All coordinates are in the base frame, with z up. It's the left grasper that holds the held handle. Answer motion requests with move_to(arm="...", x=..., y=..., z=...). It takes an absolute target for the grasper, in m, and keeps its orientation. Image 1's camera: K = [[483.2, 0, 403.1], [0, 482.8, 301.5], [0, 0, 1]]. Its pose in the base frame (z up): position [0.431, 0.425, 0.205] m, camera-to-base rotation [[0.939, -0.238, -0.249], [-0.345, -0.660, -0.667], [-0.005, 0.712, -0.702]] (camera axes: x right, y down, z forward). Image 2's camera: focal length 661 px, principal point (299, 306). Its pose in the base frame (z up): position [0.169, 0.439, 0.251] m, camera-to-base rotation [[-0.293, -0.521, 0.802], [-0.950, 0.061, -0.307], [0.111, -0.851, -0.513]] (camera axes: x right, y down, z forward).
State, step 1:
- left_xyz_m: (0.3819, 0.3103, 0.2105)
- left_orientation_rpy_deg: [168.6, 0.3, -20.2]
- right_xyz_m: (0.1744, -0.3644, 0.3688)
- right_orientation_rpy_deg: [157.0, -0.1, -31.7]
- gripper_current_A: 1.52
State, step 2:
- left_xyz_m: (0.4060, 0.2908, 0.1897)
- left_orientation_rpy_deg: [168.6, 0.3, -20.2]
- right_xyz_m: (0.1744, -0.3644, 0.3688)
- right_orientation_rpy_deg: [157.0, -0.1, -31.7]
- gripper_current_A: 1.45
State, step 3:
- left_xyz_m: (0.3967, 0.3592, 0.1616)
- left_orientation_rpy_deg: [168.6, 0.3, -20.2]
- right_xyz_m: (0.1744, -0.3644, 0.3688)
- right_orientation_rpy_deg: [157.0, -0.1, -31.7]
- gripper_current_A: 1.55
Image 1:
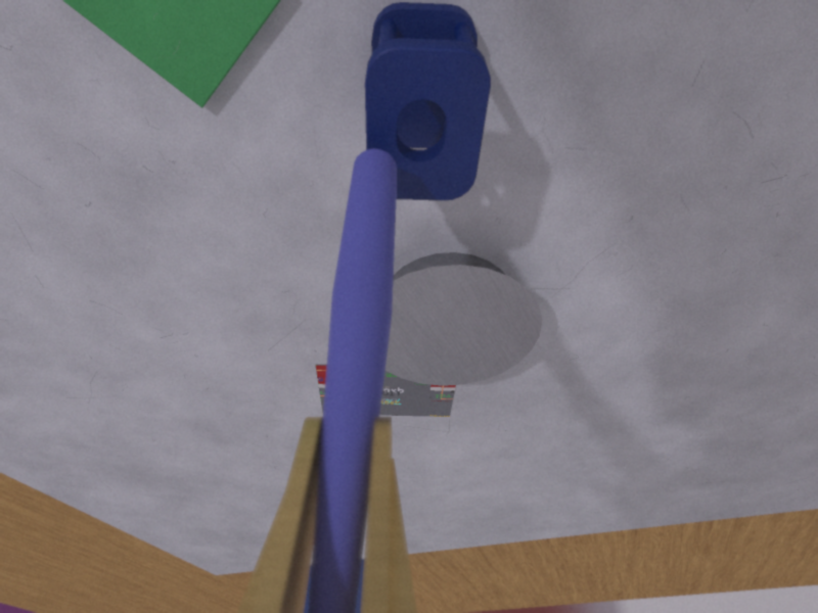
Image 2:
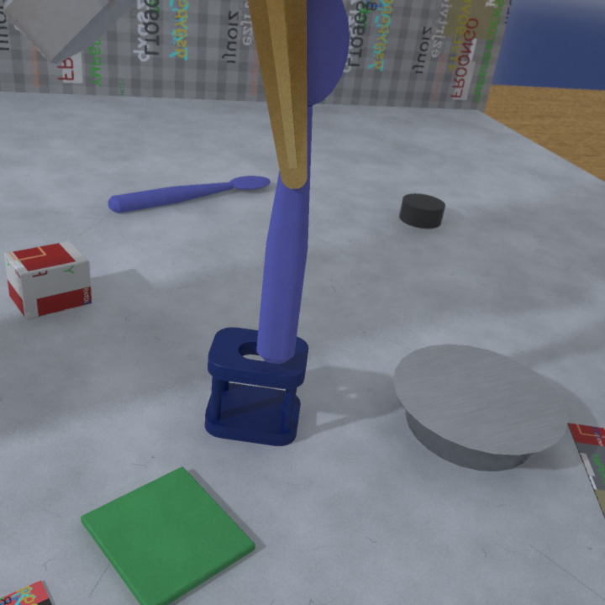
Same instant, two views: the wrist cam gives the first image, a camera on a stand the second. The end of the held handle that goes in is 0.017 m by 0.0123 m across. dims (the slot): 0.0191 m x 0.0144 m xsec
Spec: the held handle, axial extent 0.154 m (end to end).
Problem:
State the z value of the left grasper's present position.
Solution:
0.1616 m

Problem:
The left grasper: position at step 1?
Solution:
(0.3819, 0.3103, 0.2105)

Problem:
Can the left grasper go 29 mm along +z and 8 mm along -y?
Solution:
move_to(arm="left", x=0.3967, y=0.3512, z=0.1906)

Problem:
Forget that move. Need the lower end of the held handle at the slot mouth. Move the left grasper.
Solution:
move_to(arm="left", x=0.4118, y=0.3625, z=0.1553)

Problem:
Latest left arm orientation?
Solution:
[168.6, 0.3, -20.2]
